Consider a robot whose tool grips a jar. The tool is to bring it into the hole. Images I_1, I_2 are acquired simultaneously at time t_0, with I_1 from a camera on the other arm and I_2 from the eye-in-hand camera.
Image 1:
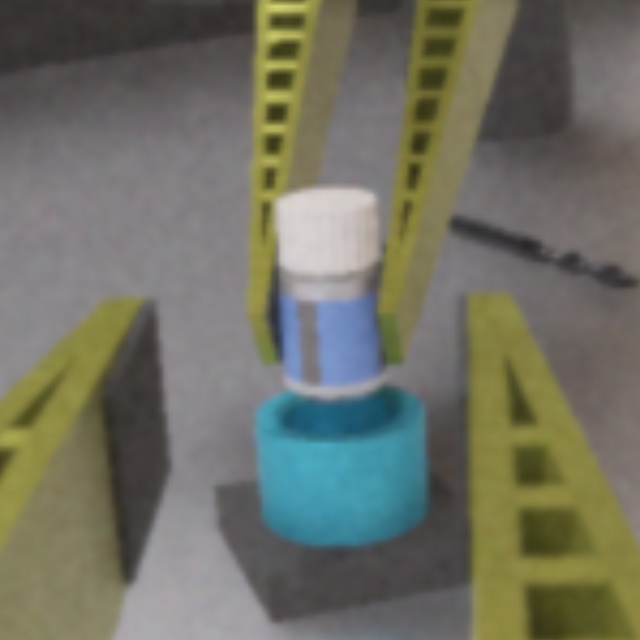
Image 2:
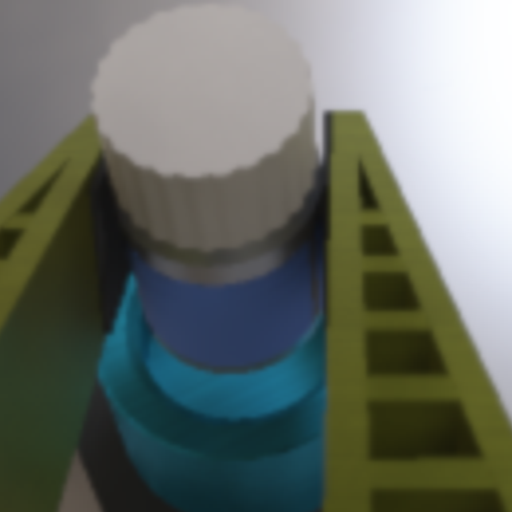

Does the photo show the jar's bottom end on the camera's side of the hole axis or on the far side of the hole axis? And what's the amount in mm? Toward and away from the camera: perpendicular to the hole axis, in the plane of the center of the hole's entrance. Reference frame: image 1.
Far side, 0.2 mm
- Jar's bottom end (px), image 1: (337, 387)
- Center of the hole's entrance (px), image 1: (338, 410)
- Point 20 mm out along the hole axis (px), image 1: (332, 317)
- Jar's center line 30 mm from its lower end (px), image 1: (328, 245)
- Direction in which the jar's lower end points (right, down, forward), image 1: [0.03, 0.94, 0.33]
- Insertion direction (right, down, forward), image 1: [0.03, 0.94, 0.33]
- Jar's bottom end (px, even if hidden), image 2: (236, 298)
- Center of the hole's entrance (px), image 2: (240, 317)
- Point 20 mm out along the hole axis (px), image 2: (225, 227)
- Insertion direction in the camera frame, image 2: [0.01, 0.59, 0.81]
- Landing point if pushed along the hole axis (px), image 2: (240, 319)
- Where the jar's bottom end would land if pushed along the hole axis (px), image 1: (339, 409)
